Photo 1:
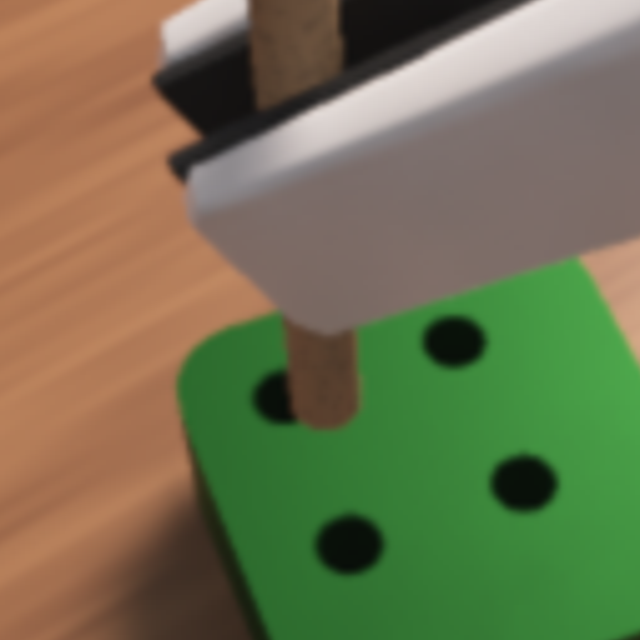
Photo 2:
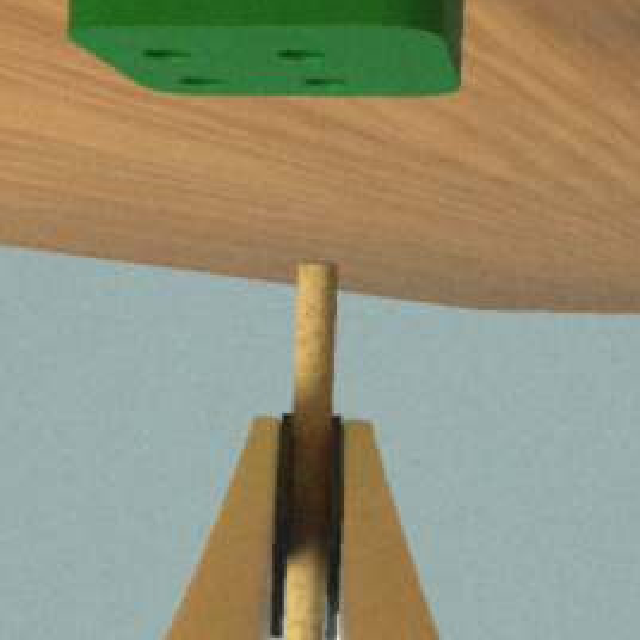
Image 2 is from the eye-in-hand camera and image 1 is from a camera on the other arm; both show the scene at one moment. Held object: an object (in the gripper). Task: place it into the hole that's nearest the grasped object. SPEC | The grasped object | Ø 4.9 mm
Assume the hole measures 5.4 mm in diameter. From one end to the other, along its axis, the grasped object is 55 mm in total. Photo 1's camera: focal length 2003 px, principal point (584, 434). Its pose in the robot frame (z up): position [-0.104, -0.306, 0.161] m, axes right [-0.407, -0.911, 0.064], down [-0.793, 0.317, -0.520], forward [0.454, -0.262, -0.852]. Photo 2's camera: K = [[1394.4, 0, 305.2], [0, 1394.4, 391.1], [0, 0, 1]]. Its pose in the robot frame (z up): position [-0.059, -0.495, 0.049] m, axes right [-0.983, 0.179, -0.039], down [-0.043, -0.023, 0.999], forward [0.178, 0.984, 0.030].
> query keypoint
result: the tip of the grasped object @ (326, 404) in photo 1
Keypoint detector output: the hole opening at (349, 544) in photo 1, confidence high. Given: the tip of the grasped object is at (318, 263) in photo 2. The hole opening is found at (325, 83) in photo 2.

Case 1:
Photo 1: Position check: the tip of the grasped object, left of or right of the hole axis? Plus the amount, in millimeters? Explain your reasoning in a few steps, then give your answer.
Tip at (326, 404), hole at (349, 544)
Gap along the axis ≈ 21.6 mm
Pushed straight in, it lands at (339, 545)
Its miss has a component of 10.2 px left
Scale that way ≈ 12.46 px/mm
Offset = 10.2 / 12.46 = 0.8 mm
Answer: Left, 0.8 mm

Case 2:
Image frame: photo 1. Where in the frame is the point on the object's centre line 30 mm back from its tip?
(303, 134)

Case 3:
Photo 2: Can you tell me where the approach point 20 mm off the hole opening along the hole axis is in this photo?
(319, 249)

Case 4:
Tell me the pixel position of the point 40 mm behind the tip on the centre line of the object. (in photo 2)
(305, 590)

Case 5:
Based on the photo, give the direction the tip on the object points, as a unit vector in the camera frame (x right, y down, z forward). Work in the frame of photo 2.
[0.04, -1.00, -0.03]

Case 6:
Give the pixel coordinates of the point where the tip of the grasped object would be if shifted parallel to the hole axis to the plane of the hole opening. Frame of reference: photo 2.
(325, 84)

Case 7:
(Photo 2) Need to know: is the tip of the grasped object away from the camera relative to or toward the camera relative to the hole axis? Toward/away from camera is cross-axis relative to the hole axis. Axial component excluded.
Away

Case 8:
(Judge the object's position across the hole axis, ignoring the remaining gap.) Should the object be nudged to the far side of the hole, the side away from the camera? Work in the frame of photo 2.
No
